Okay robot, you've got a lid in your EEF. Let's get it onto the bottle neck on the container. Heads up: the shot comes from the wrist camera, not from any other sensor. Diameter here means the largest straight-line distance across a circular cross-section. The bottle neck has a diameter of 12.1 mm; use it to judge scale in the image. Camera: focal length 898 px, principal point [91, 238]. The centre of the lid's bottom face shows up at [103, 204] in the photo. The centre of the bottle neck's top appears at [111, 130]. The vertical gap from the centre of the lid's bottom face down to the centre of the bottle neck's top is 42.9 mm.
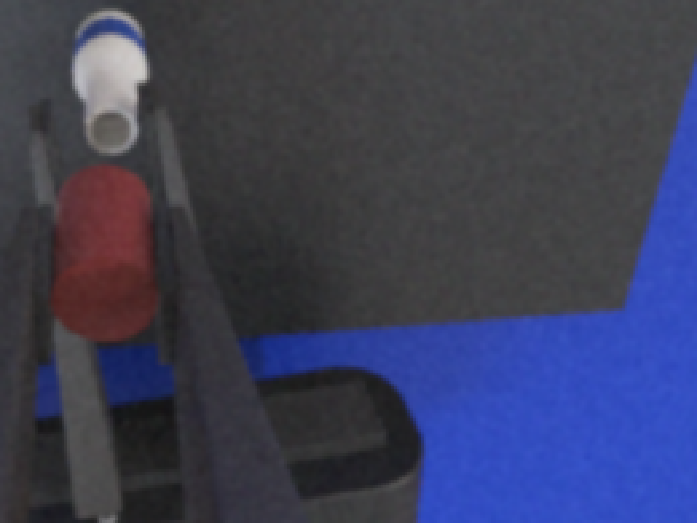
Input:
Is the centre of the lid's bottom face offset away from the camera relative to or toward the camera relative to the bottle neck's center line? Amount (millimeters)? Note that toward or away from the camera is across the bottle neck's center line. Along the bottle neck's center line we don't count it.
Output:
Toward, 6.2 mm
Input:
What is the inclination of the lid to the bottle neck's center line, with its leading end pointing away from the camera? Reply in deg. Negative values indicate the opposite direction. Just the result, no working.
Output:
-2
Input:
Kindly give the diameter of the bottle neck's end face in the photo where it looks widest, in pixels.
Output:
52 px
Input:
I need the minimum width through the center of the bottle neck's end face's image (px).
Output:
46 px
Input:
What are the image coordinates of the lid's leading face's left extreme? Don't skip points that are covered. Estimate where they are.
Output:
[57, 205]
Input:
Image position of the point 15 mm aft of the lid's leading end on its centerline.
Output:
[104, 251]
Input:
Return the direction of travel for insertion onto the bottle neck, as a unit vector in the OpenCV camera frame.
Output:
[0.01, -0.56, 0.83]
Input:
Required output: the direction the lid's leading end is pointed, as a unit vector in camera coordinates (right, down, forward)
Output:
[0.01, -0.58, 0.82]
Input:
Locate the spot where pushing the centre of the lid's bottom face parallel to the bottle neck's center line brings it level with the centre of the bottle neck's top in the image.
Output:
[102, 105]
